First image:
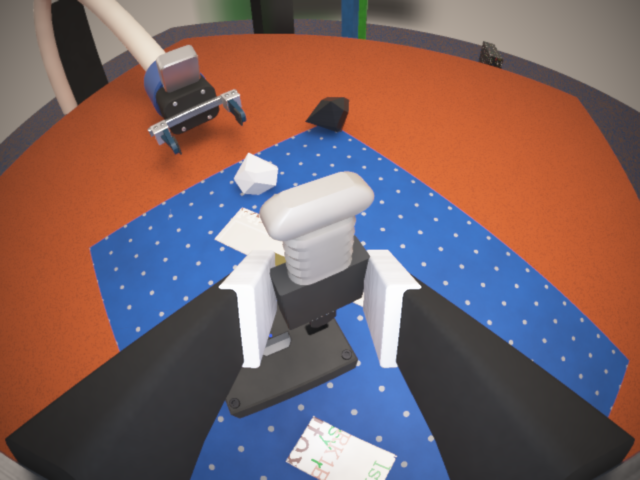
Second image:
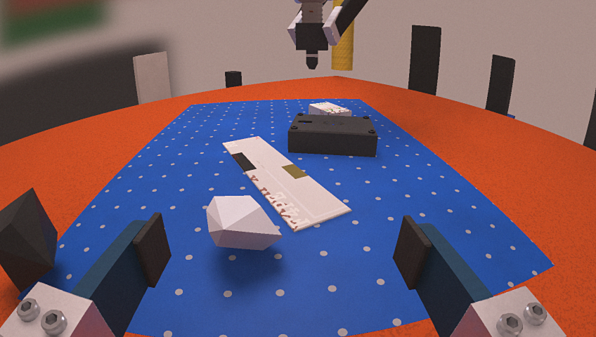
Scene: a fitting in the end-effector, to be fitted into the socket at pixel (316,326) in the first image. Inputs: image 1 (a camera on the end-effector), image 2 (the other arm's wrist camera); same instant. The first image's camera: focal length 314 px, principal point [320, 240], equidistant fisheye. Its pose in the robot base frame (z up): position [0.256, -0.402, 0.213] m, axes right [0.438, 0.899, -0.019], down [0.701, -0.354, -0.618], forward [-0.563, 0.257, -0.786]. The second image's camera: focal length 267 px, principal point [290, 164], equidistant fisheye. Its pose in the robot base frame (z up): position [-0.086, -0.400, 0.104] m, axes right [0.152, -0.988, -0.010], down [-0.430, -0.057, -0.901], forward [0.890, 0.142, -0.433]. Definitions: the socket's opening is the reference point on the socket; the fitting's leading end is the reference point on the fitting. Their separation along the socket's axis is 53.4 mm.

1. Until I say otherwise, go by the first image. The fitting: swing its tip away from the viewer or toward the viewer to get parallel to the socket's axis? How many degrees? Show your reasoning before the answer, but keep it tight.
Tip at [321, 322]
50 mm back along its center line: [319, 263]
If it were straight, that would be at [319, 263]
The difference has a component of 0.0 px away from the viewer
At about 2.5 px/mm, that's 0.0 / 2.5 = 0.0 mm
Its upper end leans asin(0.0 / 50) = 0° that way
Answer: 0°
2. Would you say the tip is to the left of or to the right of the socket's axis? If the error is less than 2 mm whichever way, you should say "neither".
right
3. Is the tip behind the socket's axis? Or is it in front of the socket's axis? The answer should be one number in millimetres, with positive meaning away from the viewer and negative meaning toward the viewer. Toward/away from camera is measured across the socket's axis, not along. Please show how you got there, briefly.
The first image: tip at [321, 322], socket at [316, 326]
The second image: tip at [312, 69], socket at [305, 121]
Let g be the gap along the axis, d the offset away from the first image's camera, and s the offset to the right in the first image
s ≈ 3.0 mm
In the first image it looks 1.6 mm out along the axis: 0.38 g + 0.92 d - 0.02 s = 1.6
In the second image it looks 56.6 mm out along the axis: 0.96 g - 0.25 d + 0.14 s = 56.6
Solving: g = 53.3 mm, d = -20.2 mm
Answer: -20.2
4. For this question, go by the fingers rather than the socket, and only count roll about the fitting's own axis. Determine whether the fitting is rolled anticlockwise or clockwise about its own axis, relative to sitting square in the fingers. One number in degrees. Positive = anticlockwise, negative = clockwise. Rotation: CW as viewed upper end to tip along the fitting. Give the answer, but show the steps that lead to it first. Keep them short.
Across its tip, its midline runs from [316, 325] to [327, 320]
Square in the fingers, that would run from [315, 322] to [328, 322]
So it's rolled about 26° anticlockwise
Answer: 26
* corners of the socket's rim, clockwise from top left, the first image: [304, 326], [324, 317], [329, 326], [309, 335]
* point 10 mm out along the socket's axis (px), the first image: [316, 320]
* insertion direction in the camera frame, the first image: [0.02, 0.62, 0.79]
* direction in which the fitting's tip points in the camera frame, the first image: [0.02, 0.62, 0.79]
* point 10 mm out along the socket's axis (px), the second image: [305, 112]
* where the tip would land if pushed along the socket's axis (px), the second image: [311, 116]
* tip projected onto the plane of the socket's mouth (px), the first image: [323, 355]
